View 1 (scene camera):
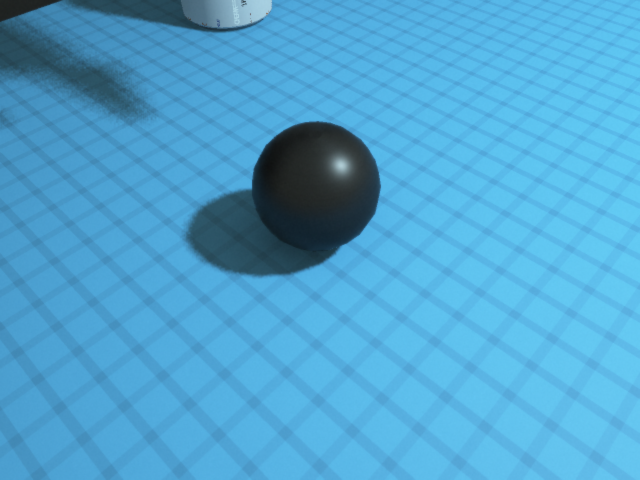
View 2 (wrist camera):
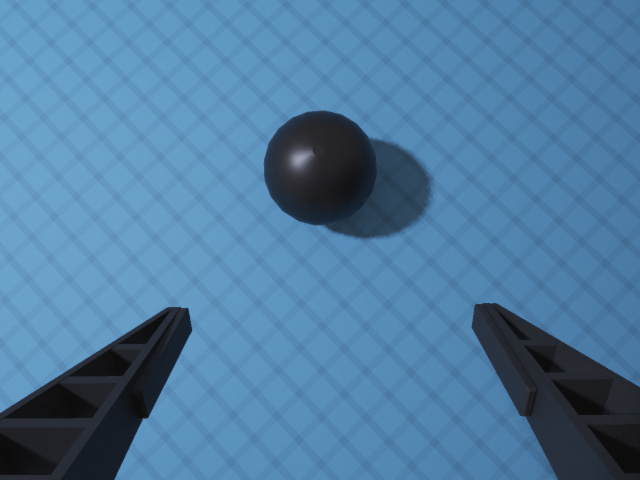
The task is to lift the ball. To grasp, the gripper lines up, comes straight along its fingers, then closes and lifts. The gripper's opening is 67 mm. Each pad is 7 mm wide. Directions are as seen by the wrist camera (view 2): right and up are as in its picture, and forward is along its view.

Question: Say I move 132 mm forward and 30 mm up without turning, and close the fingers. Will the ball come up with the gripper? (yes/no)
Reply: no

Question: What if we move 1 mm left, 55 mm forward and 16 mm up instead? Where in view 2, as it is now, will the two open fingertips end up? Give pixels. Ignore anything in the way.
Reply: (235, 247) and (416, 245)

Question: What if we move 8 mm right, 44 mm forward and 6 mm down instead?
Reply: (253, 313) and (448, 310)
